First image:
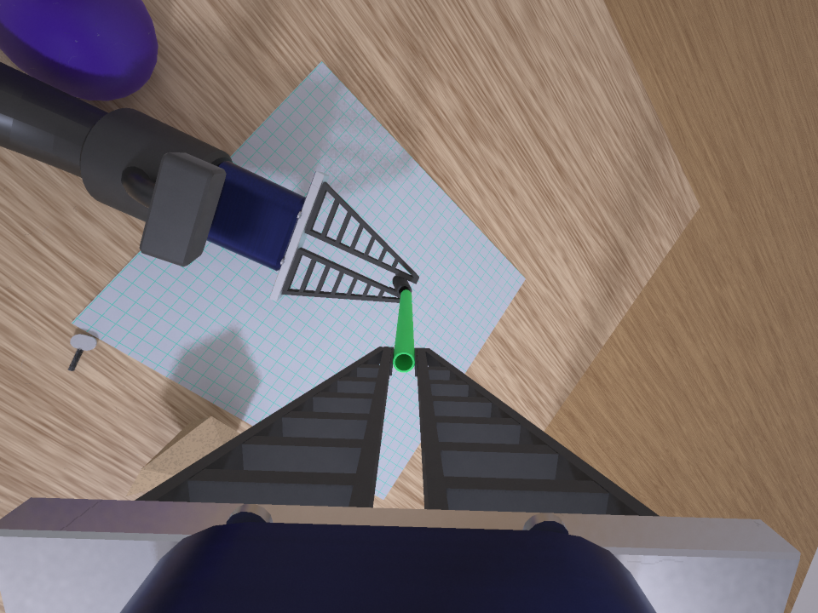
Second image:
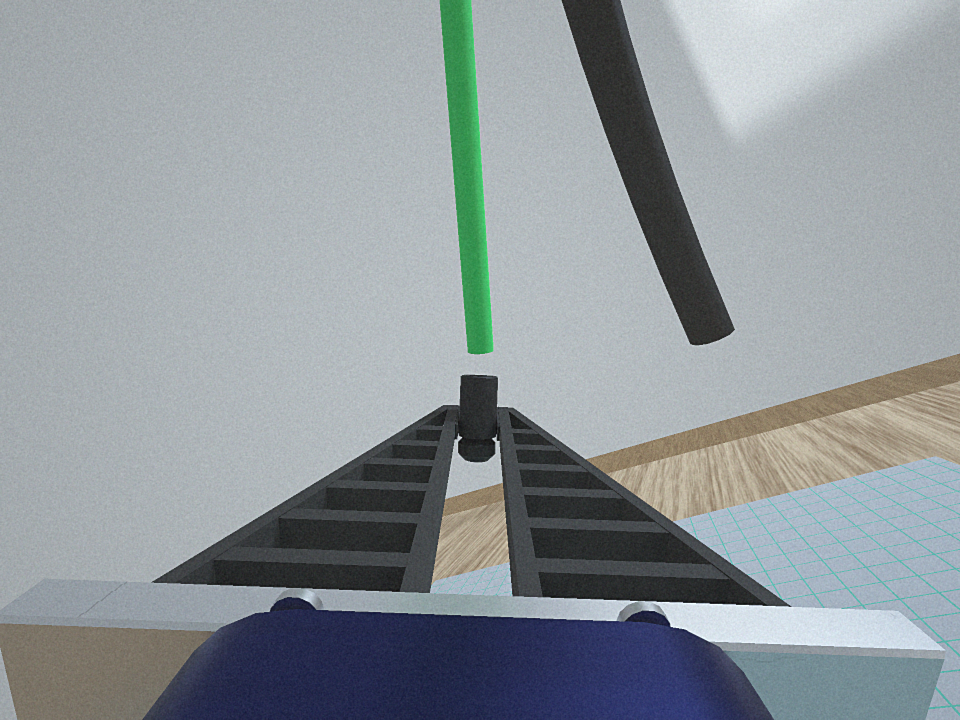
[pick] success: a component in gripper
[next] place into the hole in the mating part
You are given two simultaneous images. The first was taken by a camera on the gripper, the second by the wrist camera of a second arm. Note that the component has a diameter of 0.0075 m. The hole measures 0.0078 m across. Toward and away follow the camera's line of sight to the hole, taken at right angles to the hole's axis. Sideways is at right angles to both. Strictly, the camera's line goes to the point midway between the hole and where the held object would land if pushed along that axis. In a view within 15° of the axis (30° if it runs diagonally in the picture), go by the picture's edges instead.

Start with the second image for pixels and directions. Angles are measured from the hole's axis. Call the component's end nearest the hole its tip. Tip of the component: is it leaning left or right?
Right.
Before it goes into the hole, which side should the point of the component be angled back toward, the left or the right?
It should be angled back toward the left.
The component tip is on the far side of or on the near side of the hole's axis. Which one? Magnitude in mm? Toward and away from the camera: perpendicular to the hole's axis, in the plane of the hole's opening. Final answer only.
0 mm
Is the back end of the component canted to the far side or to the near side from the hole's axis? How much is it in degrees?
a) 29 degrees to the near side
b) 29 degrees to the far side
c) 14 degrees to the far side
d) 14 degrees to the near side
d
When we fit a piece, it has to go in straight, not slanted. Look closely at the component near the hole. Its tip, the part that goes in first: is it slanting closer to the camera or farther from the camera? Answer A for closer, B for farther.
B
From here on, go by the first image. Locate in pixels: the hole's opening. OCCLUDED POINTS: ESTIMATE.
(404, 291)
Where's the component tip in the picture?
(406, 295)
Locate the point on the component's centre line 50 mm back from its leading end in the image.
(405, 311)
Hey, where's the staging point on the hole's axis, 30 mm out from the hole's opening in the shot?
(412, 308)
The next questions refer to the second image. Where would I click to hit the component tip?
(480, 351)
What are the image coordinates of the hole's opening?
(479, 375)
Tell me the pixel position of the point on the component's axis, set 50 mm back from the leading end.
(467, 161)
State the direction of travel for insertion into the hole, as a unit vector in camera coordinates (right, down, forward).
[-0.04, 1.00, 0.01]
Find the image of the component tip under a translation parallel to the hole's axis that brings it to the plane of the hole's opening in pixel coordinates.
(479, 375)
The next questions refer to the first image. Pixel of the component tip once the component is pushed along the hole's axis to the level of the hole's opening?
(404, 291)
